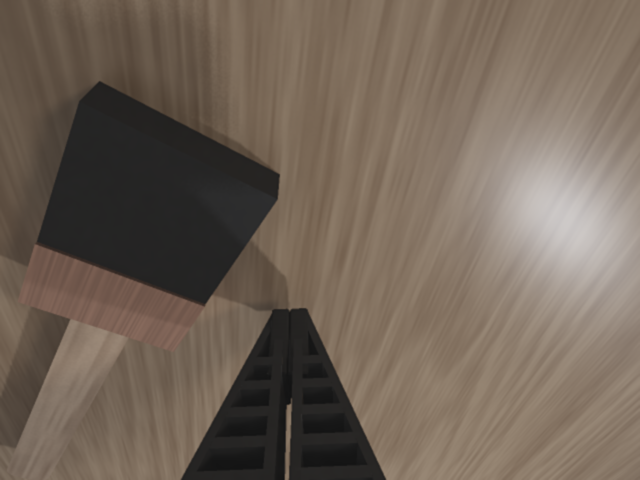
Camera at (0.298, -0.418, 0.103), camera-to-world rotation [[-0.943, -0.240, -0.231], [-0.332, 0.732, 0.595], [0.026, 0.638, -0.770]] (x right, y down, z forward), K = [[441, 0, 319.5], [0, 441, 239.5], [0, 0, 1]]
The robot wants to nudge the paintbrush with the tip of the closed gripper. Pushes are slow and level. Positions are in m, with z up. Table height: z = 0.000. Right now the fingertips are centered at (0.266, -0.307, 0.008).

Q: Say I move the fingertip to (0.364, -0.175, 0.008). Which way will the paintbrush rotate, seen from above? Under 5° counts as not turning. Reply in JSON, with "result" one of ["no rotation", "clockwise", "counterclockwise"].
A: {"result": "clockwise"}
